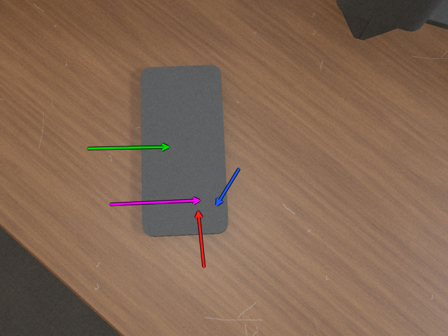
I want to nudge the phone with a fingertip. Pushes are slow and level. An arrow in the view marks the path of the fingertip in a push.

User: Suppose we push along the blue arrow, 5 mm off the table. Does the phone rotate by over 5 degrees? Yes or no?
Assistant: Yes
